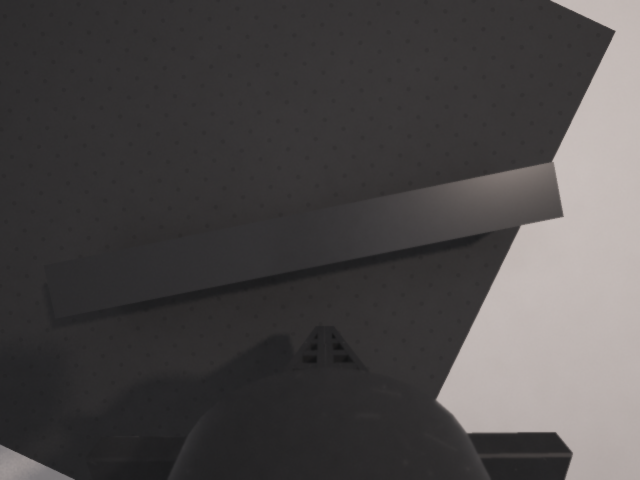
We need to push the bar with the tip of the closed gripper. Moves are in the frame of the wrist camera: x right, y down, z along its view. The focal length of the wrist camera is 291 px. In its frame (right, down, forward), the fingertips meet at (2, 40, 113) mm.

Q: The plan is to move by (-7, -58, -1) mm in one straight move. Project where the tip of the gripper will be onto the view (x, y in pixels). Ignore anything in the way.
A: (307, 191)

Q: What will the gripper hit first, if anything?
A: The bar

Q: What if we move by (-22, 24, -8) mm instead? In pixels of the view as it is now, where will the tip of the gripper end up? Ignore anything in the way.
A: (264, 419)
